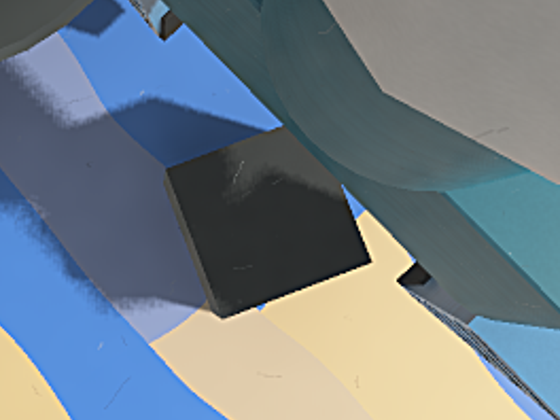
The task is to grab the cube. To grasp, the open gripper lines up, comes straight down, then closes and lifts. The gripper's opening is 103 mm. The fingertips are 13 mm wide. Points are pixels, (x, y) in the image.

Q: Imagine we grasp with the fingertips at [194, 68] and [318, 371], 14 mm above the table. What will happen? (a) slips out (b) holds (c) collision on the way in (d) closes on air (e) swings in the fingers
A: b
